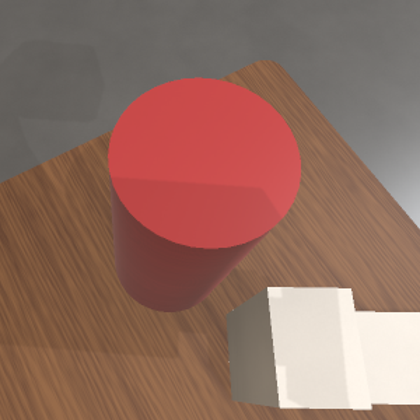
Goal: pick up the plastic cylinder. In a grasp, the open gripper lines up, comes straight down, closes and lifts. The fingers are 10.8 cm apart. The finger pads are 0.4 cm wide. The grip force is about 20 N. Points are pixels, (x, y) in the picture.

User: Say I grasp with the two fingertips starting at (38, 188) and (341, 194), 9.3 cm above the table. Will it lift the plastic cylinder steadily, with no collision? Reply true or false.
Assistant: true
